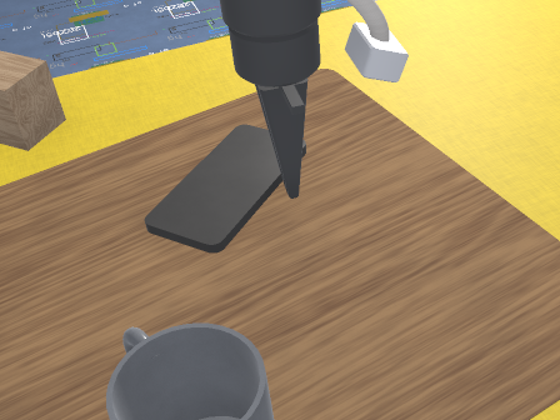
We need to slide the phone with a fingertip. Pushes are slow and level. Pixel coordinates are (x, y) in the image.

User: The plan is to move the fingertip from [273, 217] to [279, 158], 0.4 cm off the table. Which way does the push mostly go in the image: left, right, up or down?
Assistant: up

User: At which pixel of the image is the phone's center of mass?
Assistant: [230, 183]

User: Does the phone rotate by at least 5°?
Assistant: Yes.
